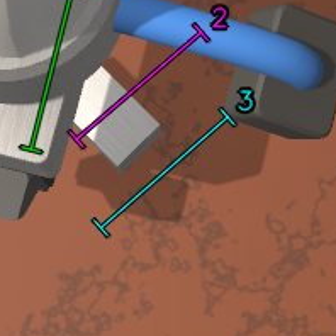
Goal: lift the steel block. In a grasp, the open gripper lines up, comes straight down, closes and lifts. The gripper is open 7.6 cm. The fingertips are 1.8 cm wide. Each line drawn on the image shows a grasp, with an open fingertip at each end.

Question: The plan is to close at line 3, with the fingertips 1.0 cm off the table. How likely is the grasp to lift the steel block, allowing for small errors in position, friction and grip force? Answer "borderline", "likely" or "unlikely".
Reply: unlikely
